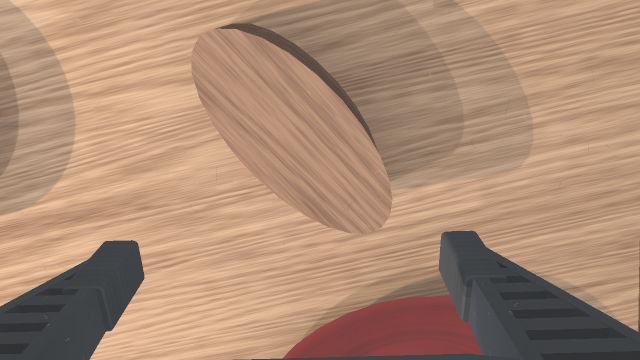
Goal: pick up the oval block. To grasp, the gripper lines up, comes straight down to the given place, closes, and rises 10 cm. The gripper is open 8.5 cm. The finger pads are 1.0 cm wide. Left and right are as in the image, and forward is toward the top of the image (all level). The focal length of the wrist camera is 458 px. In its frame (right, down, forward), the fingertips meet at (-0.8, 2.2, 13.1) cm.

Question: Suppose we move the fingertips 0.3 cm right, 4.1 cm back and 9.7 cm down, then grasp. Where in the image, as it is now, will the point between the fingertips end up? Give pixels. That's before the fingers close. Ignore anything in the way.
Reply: (307, 227)

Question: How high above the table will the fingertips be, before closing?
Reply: 2.5 cm

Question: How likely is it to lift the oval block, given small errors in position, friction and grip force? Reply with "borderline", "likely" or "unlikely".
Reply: unlikely
